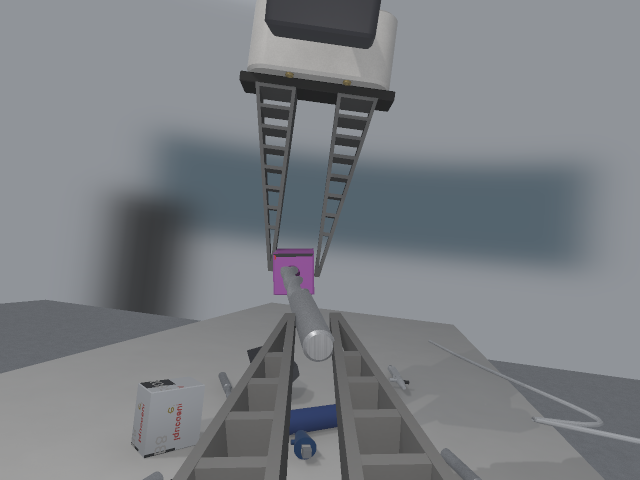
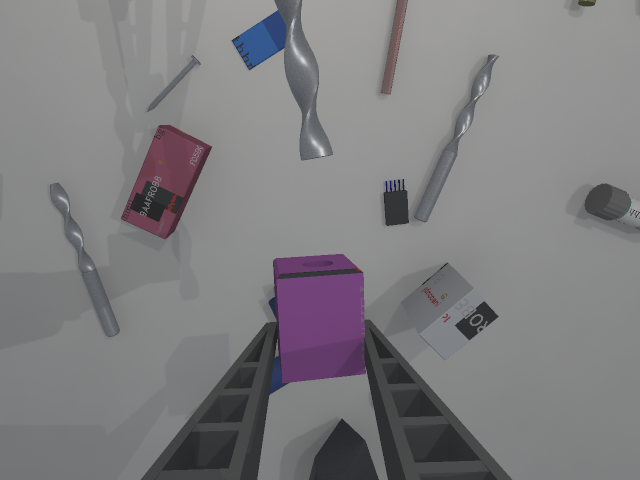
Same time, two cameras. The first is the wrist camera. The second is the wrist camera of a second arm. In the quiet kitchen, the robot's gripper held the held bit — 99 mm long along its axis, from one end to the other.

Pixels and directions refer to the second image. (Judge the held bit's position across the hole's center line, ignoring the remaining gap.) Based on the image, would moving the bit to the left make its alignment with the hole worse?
No

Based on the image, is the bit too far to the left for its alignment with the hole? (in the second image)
No

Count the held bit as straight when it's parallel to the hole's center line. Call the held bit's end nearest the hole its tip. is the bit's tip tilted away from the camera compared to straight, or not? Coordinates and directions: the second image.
no

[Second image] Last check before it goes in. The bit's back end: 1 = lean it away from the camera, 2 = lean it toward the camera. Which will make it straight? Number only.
2

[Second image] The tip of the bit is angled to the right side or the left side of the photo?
It is angled to the right side.

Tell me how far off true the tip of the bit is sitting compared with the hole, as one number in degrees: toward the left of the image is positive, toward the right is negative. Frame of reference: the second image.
-7.8°

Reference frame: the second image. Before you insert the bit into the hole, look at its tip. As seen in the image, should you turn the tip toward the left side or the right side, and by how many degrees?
The left side, 7.8 degrees

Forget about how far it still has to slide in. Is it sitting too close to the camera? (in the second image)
Yes

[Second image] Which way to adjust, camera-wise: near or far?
Far.

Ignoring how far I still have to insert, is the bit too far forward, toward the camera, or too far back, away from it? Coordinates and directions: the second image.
It's too far forward.
